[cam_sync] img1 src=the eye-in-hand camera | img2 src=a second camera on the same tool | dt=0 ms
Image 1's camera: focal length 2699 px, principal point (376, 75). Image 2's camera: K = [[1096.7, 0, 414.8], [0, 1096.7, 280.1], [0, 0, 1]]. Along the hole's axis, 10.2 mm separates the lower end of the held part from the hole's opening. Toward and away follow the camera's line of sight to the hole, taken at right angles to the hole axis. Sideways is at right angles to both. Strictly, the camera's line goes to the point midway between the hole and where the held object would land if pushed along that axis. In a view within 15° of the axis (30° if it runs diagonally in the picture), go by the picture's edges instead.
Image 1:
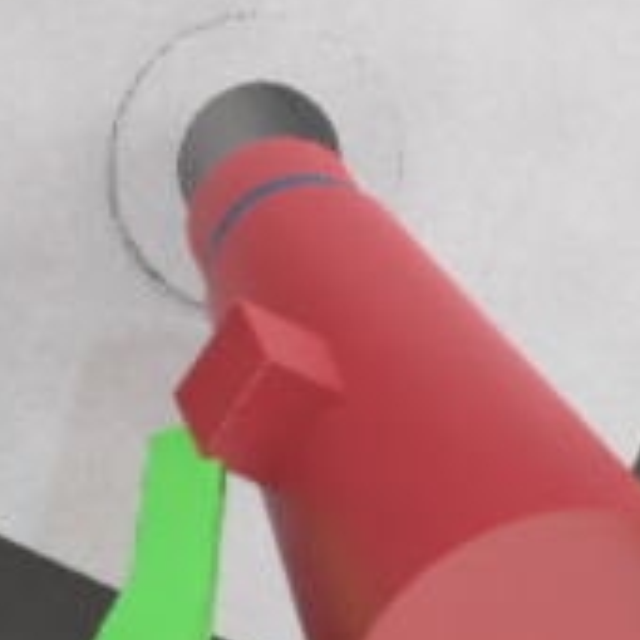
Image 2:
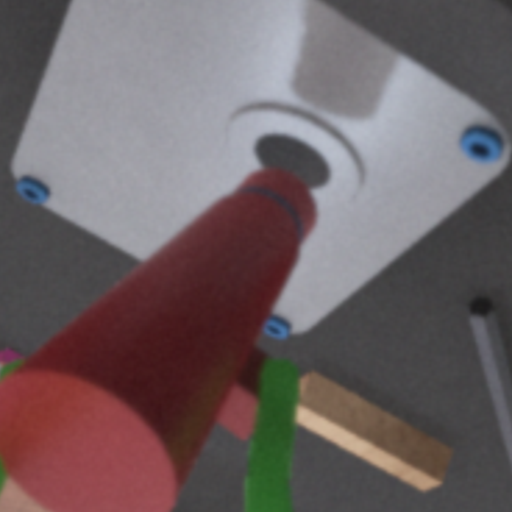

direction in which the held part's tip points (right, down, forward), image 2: [0.29, -0.54, 0.79]
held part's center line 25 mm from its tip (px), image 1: (370, 387)
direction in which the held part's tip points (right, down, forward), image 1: [-0.29, -0.41, 0.86]
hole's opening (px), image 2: (292, 161)
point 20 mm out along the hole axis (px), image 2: (242, 261)
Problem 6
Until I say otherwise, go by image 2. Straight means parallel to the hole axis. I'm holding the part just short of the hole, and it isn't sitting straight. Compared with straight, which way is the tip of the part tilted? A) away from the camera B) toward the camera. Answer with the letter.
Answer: A
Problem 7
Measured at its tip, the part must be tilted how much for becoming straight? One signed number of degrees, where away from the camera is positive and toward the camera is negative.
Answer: -21°
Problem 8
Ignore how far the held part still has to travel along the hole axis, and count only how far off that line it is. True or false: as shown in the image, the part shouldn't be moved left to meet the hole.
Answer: False
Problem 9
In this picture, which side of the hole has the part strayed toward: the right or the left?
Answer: It has strayed toward the right.
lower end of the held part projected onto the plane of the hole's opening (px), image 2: (304, 154)
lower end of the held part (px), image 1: (270, 213)
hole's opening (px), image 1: (260, 167)
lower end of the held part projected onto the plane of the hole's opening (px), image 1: (233, 202)
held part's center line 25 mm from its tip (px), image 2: (207, 294)
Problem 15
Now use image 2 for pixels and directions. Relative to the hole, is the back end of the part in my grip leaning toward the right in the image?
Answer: No
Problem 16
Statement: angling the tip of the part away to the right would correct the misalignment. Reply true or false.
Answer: false
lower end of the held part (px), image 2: (279, 204)
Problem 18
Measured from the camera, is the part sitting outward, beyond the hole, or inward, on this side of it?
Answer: Inward
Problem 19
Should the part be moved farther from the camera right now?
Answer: Yes
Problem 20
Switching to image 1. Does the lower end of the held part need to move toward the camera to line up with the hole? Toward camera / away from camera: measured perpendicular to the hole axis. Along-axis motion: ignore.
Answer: no
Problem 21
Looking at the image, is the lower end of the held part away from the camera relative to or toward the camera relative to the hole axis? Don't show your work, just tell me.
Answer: toward
